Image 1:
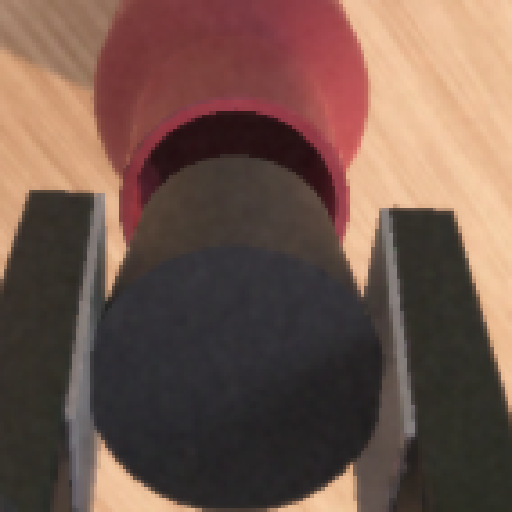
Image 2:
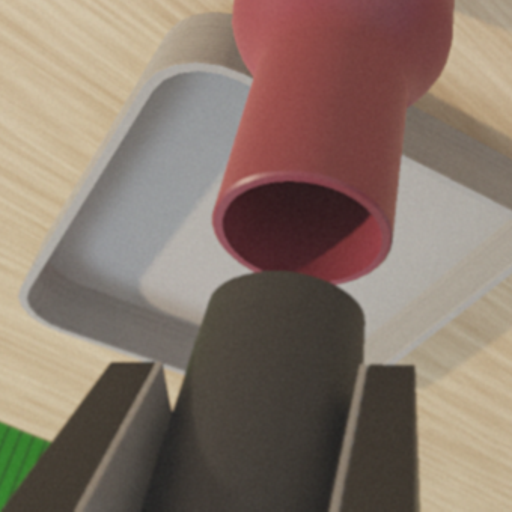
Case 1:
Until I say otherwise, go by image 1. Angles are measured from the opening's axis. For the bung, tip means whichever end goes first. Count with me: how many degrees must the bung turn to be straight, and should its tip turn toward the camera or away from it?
1.5 degrees, toward the camera.
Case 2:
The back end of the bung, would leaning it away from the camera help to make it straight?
Yes
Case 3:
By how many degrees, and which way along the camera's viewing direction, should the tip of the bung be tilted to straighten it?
1.5° toward the camera
